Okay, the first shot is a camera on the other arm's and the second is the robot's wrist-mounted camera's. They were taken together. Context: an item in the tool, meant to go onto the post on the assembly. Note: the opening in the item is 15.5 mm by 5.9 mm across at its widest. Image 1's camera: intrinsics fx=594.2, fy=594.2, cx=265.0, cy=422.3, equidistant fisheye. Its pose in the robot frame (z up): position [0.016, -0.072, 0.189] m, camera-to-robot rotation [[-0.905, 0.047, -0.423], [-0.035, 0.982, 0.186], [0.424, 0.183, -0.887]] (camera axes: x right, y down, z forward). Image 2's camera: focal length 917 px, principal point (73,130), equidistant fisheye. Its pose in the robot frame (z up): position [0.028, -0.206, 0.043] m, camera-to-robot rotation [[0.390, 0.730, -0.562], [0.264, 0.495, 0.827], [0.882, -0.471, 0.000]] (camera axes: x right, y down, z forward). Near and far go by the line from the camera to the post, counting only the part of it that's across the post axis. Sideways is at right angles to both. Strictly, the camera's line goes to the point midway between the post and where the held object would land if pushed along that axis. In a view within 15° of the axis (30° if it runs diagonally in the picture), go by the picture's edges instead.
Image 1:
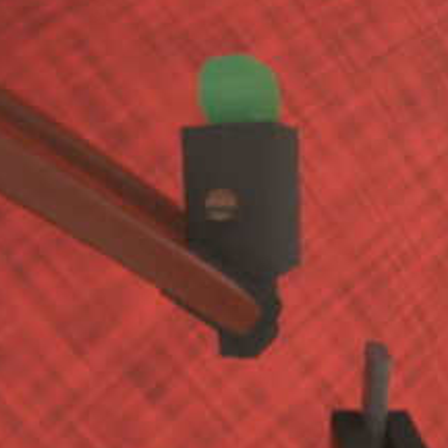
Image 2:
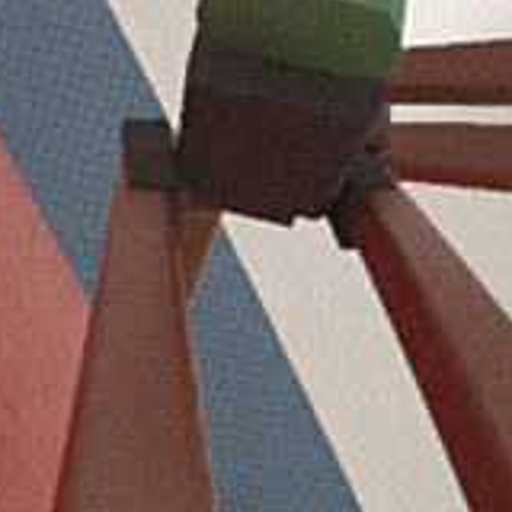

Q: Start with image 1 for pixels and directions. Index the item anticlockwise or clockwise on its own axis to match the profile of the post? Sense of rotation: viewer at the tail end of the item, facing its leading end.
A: Anticlockwise
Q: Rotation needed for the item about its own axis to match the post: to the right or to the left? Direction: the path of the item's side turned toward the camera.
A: Right
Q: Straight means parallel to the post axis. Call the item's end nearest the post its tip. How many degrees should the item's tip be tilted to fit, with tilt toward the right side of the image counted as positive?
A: -1.7°
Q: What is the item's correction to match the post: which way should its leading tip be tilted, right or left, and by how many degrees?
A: Left, 1.7 degrees
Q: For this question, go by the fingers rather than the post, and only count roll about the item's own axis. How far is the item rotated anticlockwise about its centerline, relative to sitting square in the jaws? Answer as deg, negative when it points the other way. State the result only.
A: -16.0
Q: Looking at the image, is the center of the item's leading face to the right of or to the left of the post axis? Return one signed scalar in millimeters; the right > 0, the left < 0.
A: -29.5
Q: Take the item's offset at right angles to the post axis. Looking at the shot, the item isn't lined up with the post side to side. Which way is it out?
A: Left
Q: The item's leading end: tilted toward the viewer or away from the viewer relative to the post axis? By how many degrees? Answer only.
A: 2.0° toward
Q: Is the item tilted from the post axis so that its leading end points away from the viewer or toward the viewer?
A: Toward
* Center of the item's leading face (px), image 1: (250,346)
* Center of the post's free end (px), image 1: (378,350)
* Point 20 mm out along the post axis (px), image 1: (383,265)
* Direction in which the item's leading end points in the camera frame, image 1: [0.03, 0.92, 0.40]
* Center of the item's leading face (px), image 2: (245,193)
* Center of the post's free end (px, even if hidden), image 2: (233,50)
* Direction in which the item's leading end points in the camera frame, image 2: [0.04, 0.46, 0.89]
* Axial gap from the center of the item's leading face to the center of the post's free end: 0.6 mm
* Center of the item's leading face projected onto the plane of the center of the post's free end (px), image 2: (244,195)
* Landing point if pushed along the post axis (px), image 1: (250,348)
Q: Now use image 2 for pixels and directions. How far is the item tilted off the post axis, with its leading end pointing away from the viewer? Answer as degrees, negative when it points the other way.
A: 2.1
